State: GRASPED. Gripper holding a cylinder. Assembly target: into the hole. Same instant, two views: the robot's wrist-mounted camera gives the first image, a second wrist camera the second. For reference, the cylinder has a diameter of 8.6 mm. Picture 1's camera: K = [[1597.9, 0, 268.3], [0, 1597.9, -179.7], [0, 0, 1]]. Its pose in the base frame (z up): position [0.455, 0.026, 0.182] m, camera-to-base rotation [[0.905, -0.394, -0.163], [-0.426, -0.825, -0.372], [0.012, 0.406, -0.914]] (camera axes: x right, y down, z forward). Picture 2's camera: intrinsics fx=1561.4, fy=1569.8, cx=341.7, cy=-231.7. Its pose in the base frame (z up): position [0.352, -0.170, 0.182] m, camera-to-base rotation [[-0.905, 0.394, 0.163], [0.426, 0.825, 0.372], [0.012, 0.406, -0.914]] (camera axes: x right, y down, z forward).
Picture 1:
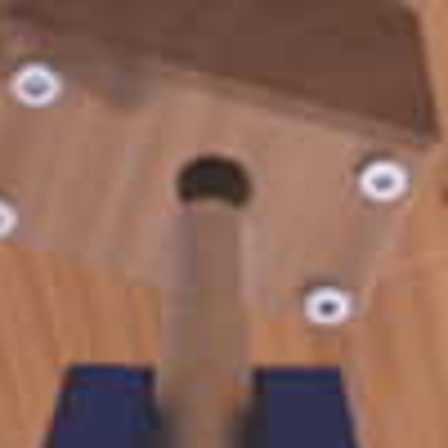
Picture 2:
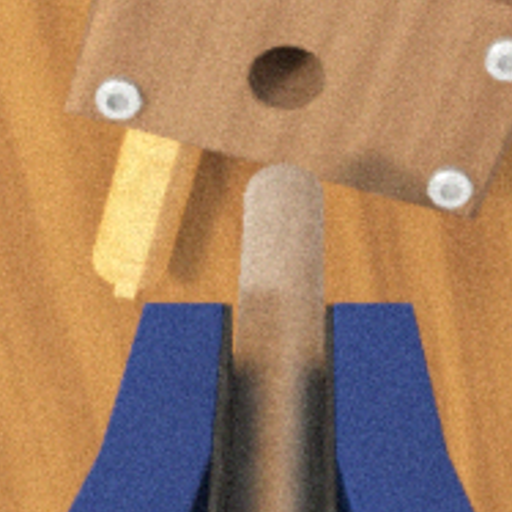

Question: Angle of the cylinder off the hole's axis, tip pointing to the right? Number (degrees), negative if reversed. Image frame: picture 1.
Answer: 0
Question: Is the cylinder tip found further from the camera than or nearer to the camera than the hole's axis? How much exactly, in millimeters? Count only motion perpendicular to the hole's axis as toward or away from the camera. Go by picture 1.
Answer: 5.1 mm nearer
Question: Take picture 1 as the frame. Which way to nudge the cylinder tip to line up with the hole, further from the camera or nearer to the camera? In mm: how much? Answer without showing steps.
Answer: 5.1 mm further
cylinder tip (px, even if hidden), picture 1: (210, 226)
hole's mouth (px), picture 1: (212, 188)
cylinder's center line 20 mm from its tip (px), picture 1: (205, 360)
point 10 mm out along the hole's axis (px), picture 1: (210, 244)
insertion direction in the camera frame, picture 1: [-0.01, -0.41, 0.91]
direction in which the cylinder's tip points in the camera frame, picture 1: [-0.01, -0.41, 0.91]
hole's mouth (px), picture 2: (287, 79)
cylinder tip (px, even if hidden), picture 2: (284, 190)
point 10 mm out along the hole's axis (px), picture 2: (285, 132)
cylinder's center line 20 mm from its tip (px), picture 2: (280, 323)
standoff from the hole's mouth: 13.5 mm
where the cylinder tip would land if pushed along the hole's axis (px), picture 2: (287, 115)
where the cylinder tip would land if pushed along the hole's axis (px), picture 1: (212, 151)
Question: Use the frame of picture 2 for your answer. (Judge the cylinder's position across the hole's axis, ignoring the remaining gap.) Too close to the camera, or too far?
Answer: Too far.
